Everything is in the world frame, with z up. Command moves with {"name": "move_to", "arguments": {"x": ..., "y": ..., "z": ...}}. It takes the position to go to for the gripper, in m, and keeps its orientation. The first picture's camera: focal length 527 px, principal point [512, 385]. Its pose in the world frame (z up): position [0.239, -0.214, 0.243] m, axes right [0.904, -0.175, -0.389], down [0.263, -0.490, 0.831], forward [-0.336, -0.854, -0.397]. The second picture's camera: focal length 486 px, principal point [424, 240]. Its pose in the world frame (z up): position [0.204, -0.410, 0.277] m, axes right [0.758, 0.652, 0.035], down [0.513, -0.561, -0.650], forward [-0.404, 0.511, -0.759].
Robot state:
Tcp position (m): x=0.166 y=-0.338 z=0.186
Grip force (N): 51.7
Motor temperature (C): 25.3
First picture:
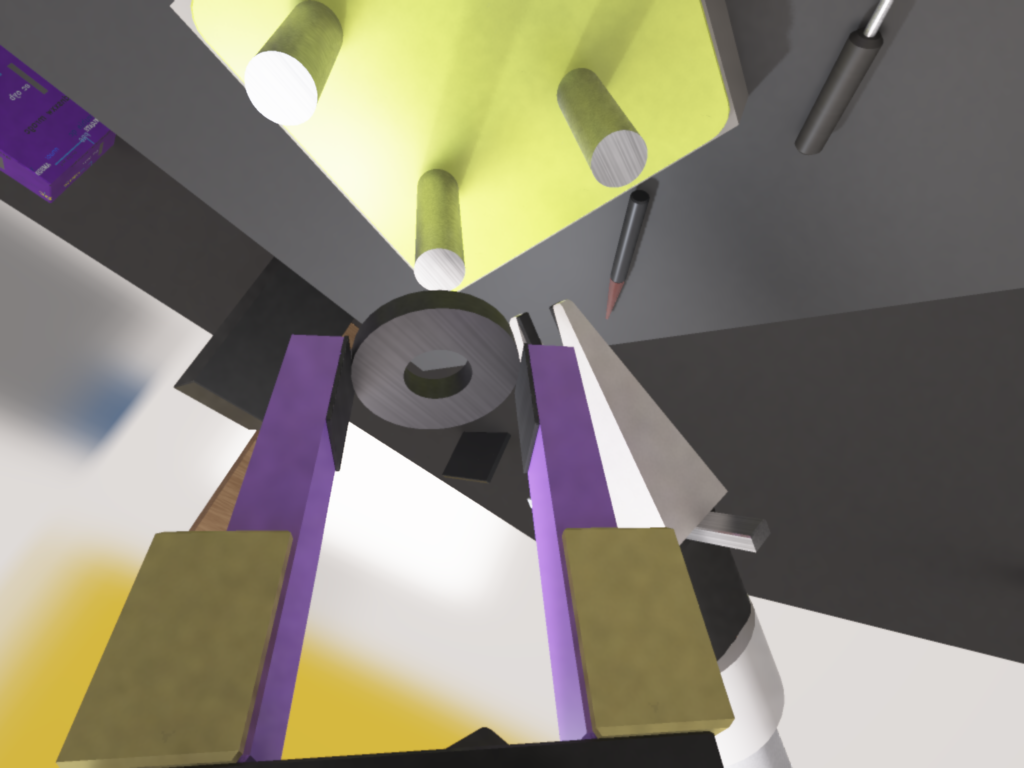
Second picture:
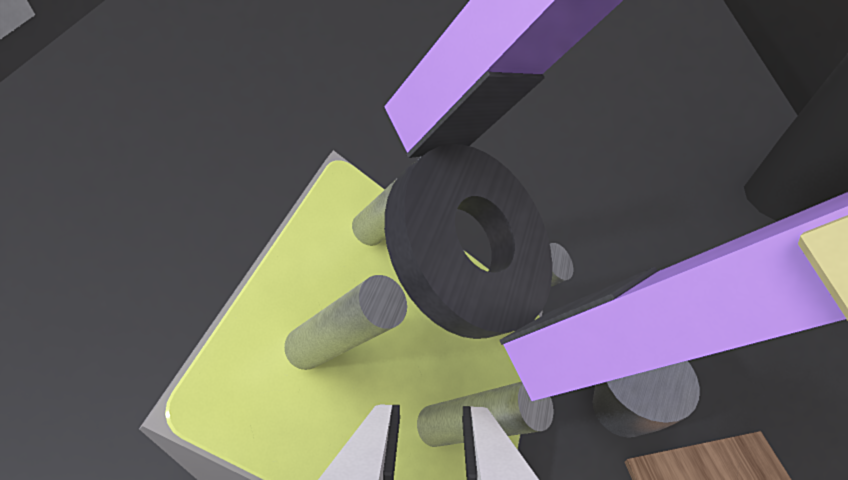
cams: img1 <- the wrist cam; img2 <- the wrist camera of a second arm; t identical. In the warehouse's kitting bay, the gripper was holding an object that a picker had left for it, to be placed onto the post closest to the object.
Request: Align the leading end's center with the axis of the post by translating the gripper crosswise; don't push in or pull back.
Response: {"name": "move_to", "arguments": {"x": 0.168, "y": -0.337, "z": 0.185}}
